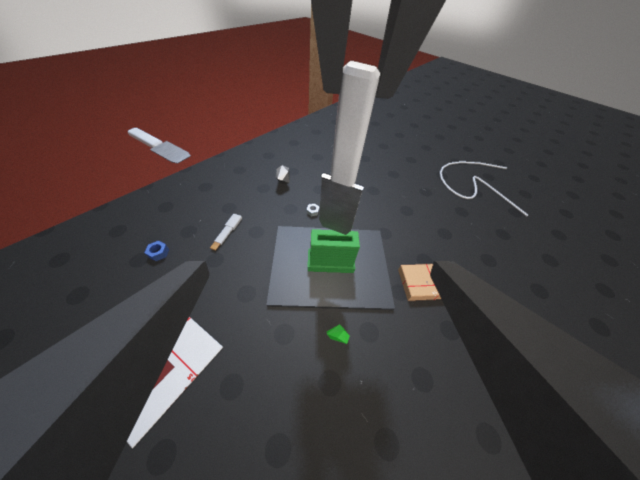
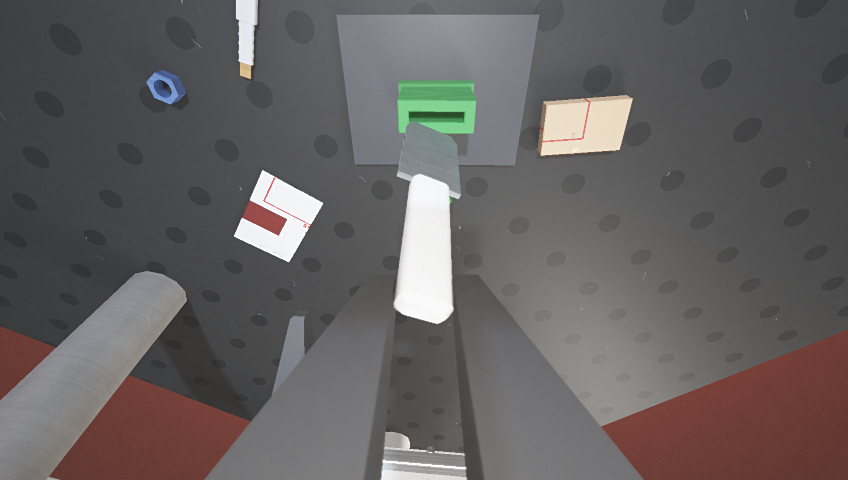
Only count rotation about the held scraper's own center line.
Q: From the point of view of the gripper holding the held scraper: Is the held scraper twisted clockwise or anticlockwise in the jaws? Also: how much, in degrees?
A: 22° clockwise

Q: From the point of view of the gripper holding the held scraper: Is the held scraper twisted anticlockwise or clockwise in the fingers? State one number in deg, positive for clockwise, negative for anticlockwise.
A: 22

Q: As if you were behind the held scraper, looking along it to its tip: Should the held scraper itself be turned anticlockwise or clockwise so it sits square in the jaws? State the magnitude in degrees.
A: 22° anticlockwise

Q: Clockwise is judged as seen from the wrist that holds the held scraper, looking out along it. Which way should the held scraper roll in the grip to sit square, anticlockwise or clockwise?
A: anticlockwise
